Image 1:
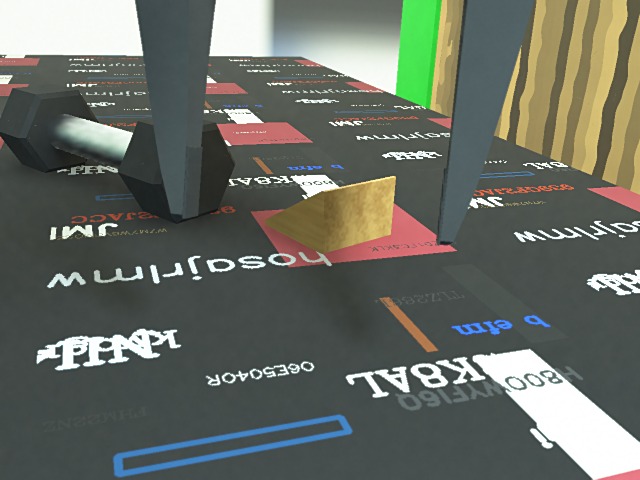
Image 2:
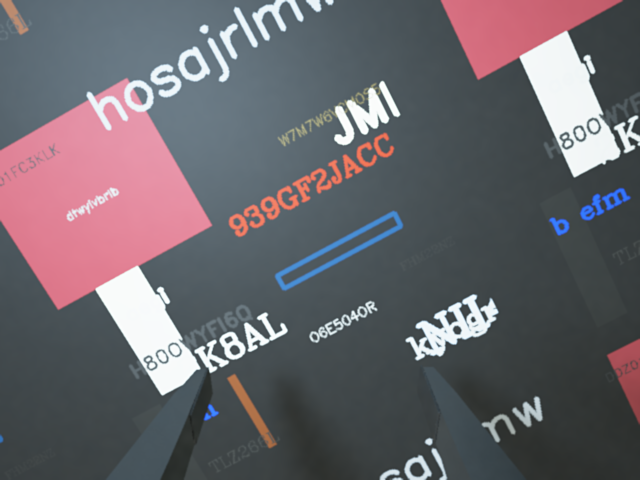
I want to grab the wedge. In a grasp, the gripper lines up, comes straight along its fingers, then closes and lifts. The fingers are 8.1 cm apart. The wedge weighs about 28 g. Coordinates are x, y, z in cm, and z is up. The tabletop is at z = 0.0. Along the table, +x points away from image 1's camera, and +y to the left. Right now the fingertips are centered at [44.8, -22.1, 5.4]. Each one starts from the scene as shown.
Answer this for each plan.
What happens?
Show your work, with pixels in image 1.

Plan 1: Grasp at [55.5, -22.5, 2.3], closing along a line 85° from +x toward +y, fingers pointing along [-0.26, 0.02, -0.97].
Open fingertips: [239, 206] and [401, 217]
Their height above the table: 2.3 cm
Way in: clear.
The fingers overlap it by 1.3 cm from their tips.
They meet a corner or a slope.
That's too steep for friction to hold.
Answer: It slips out as the fingers close.

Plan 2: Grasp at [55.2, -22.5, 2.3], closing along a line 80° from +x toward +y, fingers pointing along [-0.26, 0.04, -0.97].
Open fingertips: [239, 205] and [401, 221]
Their height above the table: 2.3 cm
Way in: clear.
The fingers overlap it by 1.2 cm from their tips.
They meet a corner or a slope.
That's too steep for friction to hold.
Answer: It slips out as the fingers close.
